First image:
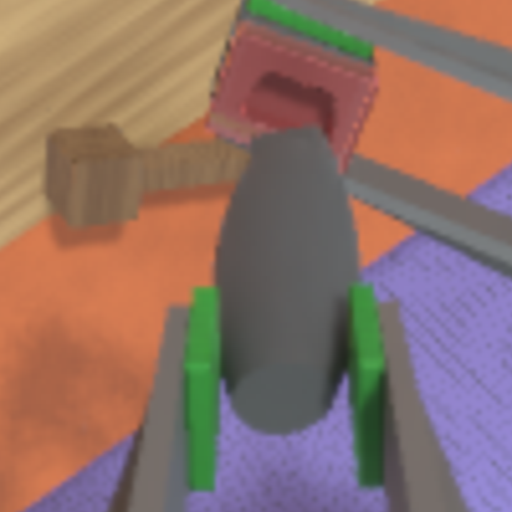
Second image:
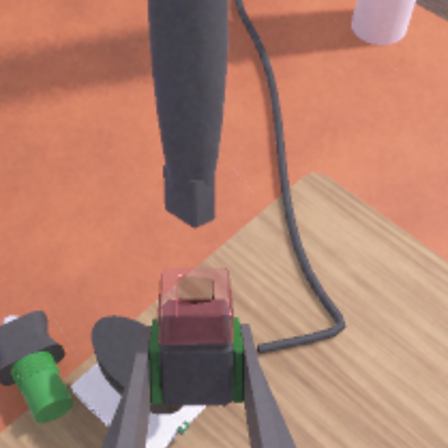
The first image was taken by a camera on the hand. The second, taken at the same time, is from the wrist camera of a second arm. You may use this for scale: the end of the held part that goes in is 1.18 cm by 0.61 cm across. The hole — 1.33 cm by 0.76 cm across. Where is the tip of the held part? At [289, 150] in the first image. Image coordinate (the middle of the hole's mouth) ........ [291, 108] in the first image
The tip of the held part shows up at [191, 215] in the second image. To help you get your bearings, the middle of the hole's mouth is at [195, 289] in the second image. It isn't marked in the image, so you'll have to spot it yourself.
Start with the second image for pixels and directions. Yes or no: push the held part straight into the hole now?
No. Roll the held part 31° clockwise, as seen from its rear end. Then guide it straight in.
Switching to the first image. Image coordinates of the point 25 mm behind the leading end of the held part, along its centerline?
[287, 223]
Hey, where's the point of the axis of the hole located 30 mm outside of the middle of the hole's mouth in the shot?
[289, 185]
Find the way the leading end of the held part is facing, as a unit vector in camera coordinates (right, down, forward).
[0.00, -0.44, 0.90]
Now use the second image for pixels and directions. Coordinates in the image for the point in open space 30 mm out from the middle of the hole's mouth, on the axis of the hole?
[192, 145]
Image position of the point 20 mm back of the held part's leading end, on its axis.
[189, 111]
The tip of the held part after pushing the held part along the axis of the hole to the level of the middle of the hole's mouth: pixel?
[193, 289]
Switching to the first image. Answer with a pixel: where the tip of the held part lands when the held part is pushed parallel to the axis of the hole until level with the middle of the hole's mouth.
[290, 110]
